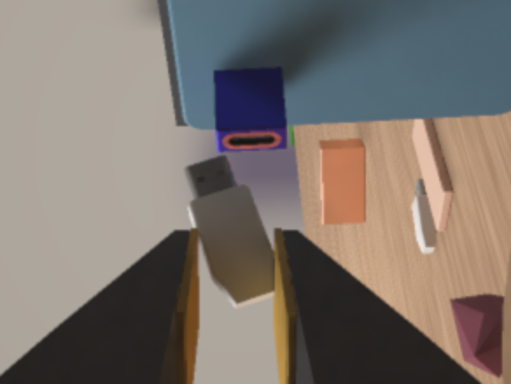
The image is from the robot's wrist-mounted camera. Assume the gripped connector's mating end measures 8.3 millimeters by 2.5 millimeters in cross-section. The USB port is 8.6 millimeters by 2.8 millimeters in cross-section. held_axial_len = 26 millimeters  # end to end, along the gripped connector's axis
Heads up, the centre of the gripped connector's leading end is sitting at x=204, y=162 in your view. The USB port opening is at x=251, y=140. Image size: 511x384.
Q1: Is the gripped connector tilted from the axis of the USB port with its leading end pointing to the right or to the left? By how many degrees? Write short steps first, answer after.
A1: Leading end at x=204, y=162
20 mm back along its center line: x=242, y=265
If it were straight, that would be at x=206, y=261
The difference has a component of 35.6 px to the right
At about 5.98 px/mm, that's 35.6 / 5.98 = 6.0 mm
Its tail end leans asin(6.0 / 20) = 17° that way, so its leading end points to the left
So: 17° left
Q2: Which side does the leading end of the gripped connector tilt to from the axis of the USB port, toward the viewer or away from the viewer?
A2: toward
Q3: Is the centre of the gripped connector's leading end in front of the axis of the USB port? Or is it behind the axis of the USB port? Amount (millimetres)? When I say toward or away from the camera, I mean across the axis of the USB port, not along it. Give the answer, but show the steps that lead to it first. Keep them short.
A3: Leading end at x=204, y=162, USB port at x=251, y=140
Gap along the axis ≈ 3.6 mm
Pushed straight in, it lands at x=204, y=146
Its miss has a component of 3.9 px away from the viewer
Scale that way ≈ 3.33 px/mm
Offset = 3.9 / 3.33 = 1.2 mm
So: 1.2 mm behind
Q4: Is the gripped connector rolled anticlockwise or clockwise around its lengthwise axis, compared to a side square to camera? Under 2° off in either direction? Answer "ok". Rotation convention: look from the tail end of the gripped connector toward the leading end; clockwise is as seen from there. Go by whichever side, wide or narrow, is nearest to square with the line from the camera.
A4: clockwise
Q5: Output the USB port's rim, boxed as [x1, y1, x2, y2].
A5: [228, 135, 275, 145]
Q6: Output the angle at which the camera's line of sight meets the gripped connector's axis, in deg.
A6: 69
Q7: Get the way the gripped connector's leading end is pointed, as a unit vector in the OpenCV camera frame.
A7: [-0.33, -0.87, 0.36]
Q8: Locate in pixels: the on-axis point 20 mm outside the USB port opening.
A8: x=257, y=236
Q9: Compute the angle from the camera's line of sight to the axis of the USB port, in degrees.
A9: 53
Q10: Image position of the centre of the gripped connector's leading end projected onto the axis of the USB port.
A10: x=252, y=156
